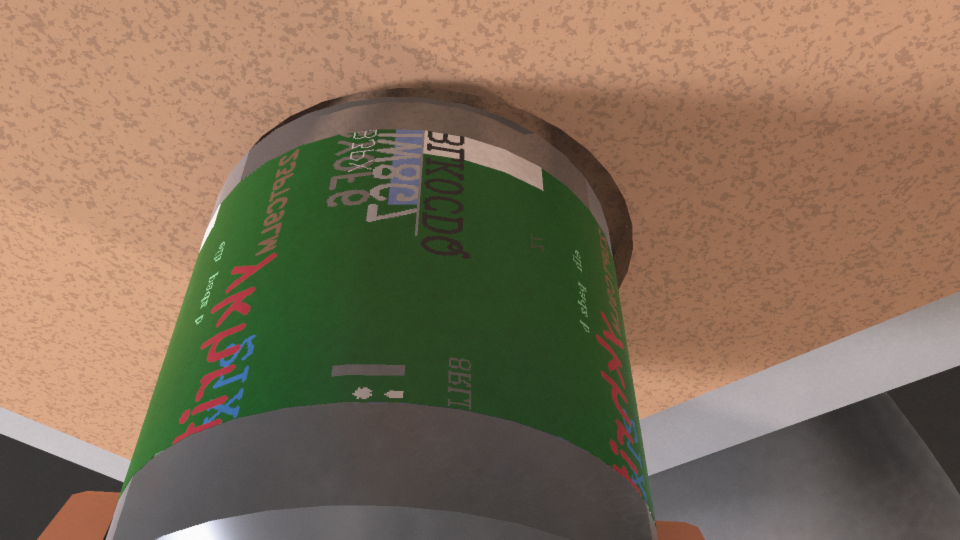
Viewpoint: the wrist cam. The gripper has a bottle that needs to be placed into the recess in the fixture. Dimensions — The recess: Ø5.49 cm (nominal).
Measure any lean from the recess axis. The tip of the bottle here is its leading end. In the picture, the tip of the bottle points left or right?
left
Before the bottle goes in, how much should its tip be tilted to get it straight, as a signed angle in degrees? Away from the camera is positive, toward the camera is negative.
-5°
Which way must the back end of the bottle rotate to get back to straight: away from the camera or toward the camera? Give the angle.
Away from the camera, 5°
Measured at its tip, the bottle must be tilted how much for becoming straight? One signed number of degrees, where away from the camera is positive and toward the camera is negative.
-5°
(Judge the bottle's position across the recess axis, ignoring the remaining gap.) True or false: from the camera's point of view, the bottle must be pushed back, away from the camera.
True
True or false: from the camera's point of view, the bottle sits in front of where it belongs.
True
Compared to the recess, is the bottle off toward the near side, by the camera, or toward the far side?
Toward the near side, 3 mm.
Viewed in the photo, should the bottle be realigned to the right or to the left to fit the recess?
Right
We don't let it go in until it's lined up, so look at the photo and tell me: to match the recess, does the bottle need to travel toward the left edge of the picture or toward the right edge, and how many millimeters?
Toward the right edge, 2 mm
